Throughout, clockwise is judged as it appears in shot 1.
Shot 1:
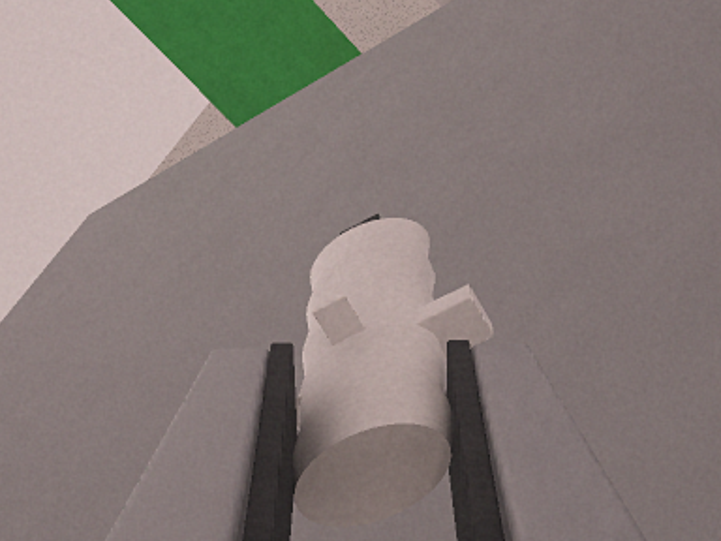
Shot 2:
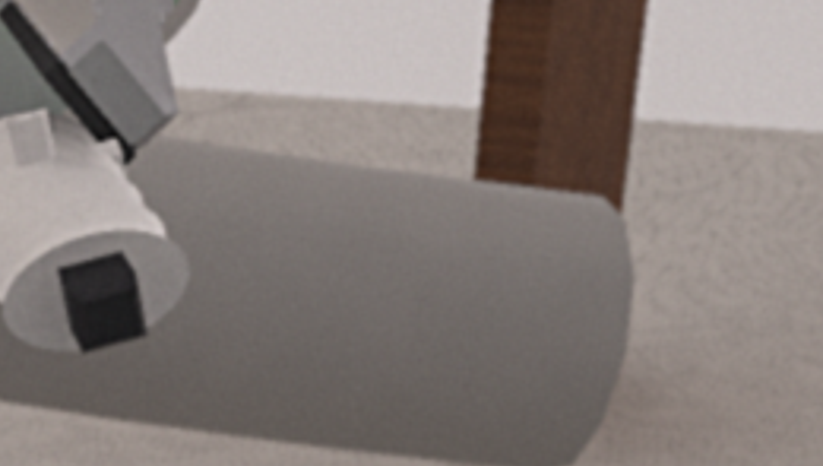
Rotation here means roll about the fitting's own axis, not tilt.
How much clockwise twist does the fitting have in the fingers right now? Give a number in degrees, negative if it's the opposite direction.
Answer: -28
